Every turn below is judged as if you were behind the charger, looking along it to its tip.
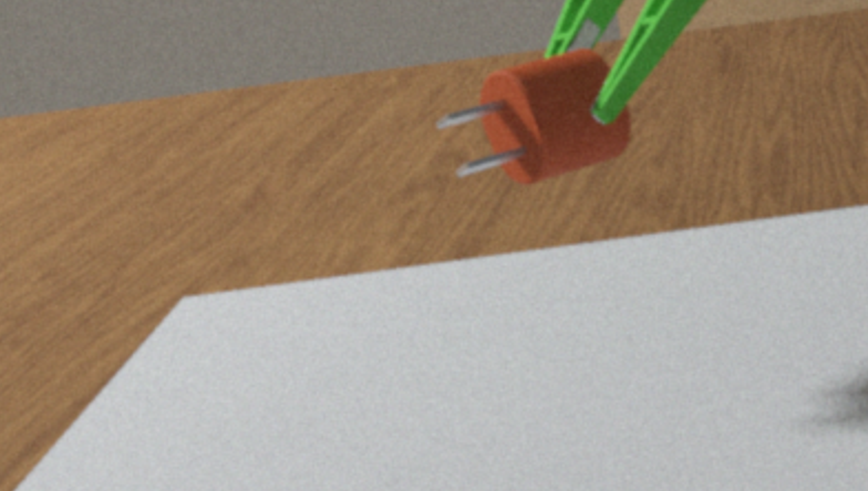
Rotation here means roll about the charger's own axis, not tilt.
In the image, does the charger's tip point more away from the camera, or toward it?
Toward

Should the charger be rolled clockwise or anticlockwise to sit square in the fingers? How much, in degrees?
Anticlockwise, 16°
